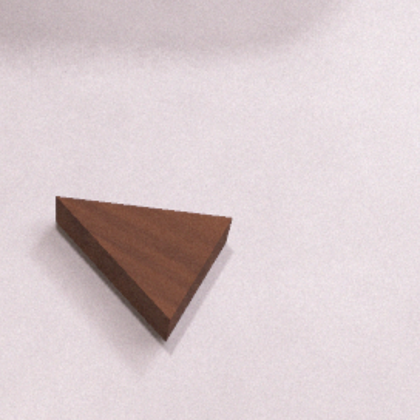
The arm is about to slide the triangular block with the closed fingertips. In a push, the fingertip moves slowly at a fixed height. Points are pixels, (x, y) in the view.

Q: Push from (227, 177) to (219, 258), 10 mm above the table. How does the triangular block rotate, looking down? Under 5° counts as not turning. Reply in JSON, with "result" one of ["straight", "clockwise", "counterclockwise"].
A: {"result": "clockwise"}
